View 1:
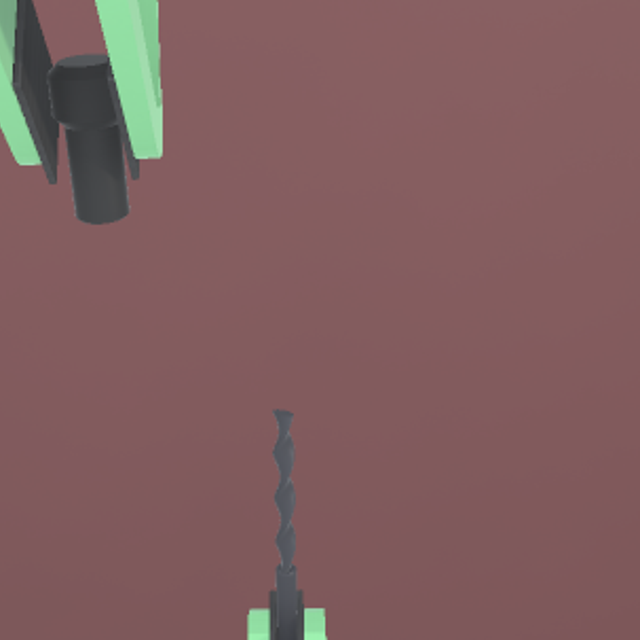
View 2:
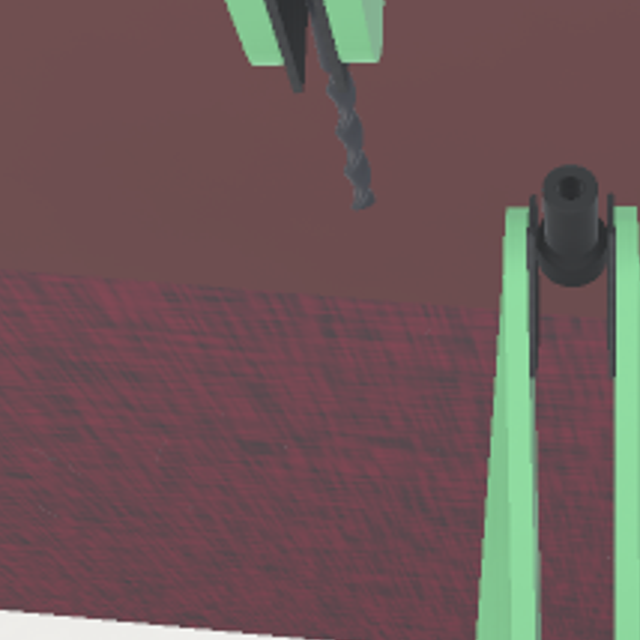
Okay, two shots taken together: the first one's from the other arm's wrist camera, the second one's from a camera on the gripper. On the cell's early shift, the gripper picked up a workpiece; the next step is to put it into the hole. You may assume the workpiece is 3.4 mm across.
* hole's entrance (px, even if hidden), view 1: [102, 215]
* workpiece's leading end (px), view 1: [282, 412]
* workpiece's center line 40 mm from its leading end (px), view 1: [287, 613]
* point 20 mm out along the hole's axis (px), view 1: [116, 331]
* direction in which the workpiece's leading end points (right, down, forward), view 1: [-0.04, -0.88, -0.48]
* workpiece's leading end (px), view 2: [363, 203]
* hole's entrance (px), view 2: [570, 187]
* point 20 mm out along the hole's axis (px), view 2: [567, 116]
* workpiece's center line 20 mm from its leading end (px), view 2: [345, 114]
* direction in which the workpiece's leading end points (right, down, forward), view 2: [0.01, 0.48, 0.88]
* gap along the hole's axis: 26.7 mm
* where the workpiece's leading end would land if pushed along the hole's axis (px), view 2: [388, 292]
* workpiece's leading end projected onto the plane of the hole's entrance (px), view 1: [274, 247]
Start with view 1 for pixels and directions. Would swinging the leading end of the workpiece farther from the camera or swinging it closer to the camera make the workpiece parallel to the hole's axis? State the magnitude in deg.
farther, 3.4°
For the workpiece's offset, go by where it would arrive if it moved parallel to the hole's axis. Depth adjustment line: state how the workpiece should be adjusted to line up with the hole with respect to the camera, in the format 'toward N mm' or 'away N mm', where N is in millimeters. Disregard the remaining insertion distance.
away 19.1 mm
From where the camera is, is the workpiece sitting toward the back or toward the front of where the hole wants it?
front
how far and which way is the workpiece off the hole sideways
24.8 mm right
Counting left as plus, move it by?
24.8 mm
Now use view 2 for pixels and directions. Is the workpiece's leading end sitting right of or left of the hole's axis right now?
left
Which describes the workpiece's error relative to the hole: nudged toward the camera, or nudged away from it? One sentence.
It's nudged toward the camera.
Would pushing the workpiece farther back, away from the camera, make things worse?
No
